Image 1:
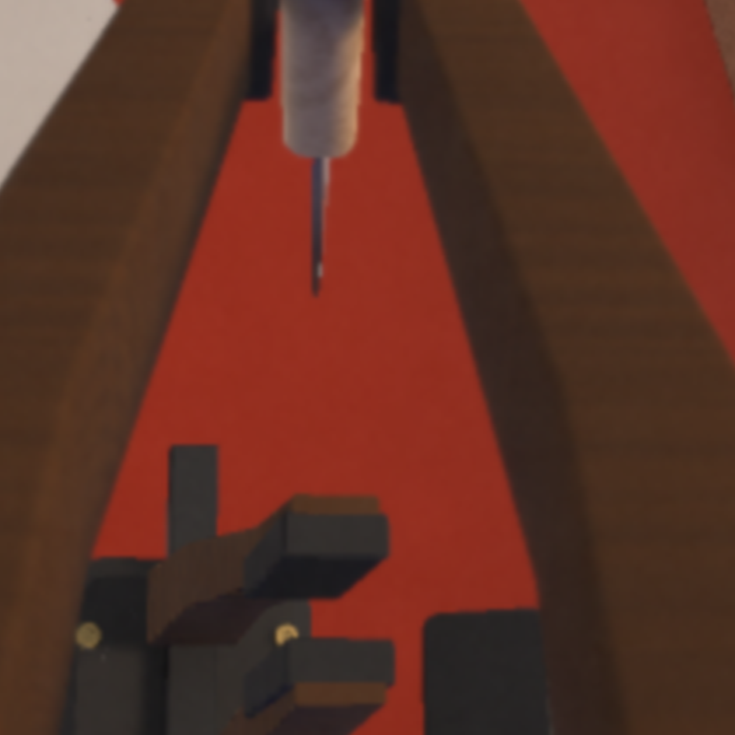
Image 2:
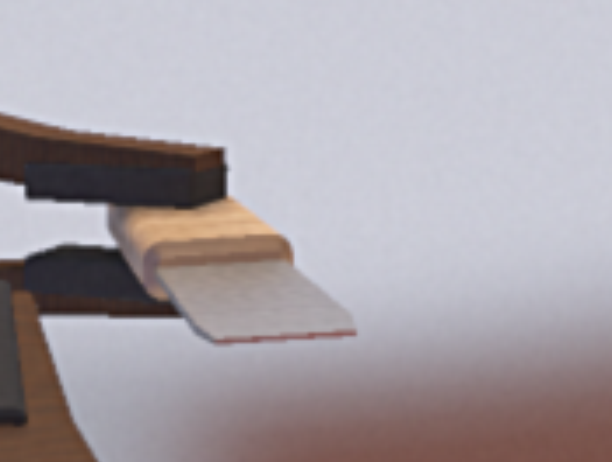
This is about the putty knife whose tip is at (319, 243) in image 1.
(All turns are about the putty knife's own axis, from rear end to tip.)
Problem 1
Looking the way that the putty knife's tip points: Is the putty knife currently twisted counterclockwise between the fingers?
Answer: no
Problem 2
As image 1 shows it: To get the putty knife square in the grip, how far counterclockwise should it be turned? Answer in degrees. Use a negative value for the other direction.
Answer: 3
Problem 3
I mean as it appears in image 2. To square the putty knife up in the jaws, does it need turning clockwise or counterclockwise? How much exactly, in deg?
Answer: 3° clockwise
